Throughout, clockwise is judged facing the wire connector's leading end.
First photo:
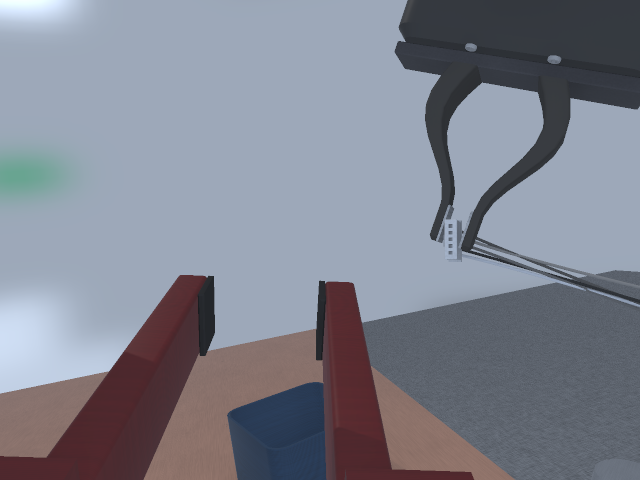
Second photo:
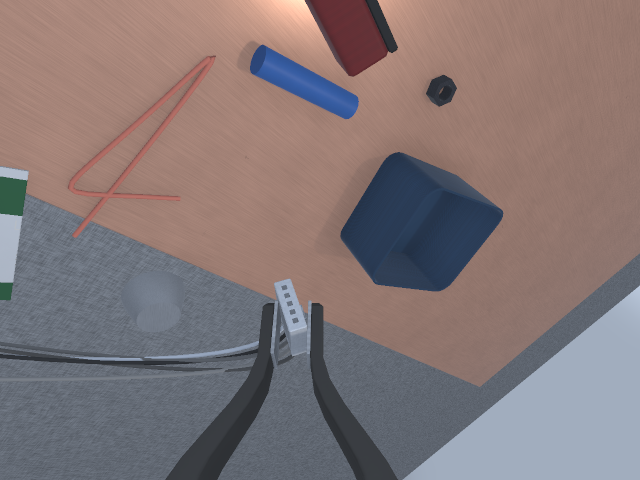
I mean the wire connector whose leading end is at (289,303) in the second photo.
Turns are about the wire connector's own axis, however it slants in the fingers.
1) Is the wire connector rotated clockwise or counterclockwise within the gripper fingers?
Counterclockwise
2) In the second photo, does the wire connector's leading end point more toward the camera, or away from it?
Toward
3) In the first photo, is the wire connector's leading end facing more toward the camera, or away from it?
Toward
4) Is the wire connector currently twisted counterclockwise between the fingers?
Yes
